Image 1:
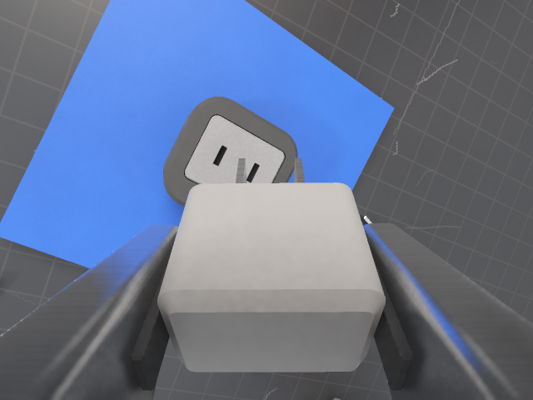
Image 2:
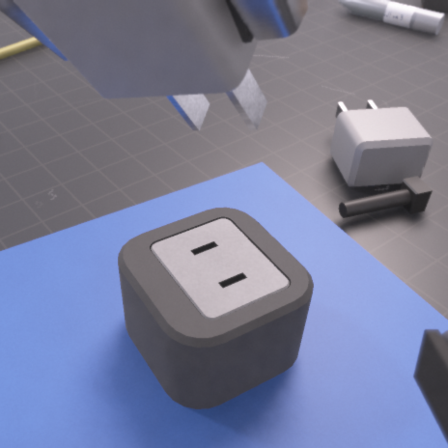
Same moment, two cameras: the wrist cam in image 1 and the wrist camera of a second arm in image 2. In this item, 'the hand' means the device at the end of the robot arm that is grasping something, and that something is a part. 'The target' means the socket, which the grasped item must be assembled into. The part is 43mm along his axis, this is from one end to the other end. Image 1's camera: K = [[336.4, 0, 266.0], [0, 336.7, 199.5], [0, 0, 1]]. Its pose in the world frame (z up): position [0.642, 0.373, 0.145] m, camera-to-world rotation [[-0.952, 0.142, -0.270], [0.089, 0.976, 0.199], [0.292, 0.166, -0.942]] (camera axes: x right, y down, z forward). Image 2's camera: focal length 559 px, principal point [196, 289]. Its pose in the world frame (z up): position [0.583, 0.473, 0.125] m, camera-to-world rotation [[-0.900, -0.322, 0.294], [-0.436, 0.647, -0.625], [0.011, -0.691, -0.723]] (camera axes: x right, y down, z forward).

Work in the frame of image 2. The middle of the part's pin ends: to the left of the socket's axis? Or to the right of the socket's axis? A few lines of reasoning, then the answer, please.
Tip at [229, 117], socket at [218, 263]
Gap along the axis ≈ 37.3 mm
Pushed straight in, it lands at [221, 260]
Its miss has a component of 2.9 px to the right
Scale that way ≈ 4.2 px/mm
Offset = 2.9 / 4.2 = 0.7 mm
So: Right

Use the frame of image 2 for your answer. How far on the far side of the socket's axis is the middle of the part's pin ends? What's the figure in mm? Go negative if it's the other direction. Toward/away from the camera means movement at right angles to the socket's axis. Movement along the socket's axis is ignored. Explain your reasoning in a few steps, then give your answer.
Image 2: tip at [229, 117], socket at [218, 263]
Image 1: tip at [270, 168], socket at [236, 164]
Let g be the gap along the axis, d the offset away from image 2's camera, and s the offset to the right in image 2
s ≈ 0.7 mm
In image 2 it looks 27.9 mm out along the axis: 0.72 g + 0.69 d = 27.9
In image 1 it looks 7.6 mm out along the axis: 0.22 g - 0.7 d + 0.68 s = 7.6
Solving: g = 37.3 mm, d = 1.5 mm
So: 1.5

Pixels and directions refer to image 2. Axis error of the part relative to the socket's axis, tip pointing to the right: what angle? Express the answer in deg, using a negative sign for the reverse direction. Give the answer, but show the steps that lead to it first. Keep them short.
Tip at [229, 117]
20 mm back along its center line: [178, 41]
If it were straight, that would be at [236, 7]
The difference has a component of 55.4 px to the left
At about 6.1 px/mm, that's 55.4 / 6.1 = 9.1 mm
Its back end leans asin(9.1 / 20) = 27° that way, so its tip points to the right
So: 27

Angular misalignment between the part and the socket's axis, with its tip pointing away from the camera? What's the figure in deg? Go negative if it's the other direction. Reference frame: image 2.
21

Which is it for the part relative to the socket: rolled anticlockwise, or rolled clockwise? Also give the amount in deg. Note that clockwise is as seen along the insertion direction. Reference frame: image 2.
Anticlockwise, 33°

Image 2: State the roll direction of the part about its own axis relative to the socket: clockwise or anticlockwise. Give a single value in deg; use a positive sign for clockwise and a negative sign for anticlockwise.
-33

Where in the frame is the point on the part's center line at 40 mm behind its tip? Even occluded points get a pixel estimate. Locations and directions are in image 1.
[271, 327]

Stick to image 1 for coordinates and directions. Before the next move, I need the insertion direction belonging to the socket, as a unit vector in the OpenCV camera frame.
[-0.29, -0.17, 0.94]

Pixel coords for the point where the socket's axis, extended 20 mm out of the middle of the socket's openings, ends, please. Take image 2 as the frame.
[222, 195]

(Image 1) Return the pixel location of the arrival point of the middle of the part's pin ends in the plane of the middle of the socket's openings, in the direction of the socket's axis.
[236, 160]
